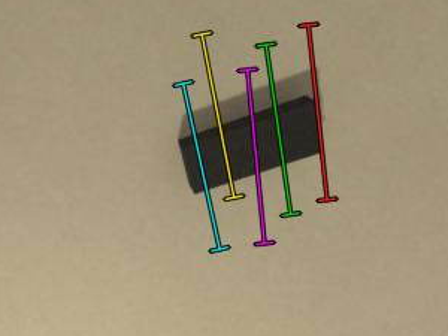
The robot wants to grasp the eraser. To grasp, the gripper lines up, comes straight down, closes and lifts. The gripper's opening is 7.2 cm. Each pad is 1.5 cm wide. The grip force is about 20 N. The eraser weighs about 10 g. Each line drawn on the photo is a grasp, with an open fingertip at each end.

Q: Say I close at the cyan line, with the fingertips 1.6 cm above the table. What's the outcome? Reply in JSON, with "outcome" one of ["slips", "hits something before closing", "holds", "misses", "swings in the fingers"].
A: {"outcome": "misses"}
